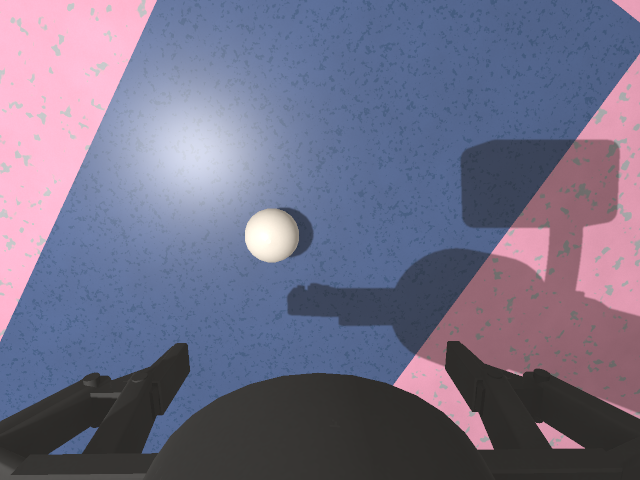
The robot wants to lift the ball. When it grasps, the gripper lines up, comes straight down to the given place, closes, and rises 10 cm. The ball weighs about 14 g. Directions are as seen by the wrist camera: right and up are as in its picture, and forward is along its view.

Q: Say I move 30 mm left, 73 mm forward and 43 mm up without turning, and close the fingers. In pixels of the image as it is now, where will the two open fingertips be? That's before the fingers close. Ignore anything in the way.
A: [185, 244] and [350, 243]

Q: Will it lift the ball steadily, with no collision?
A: No
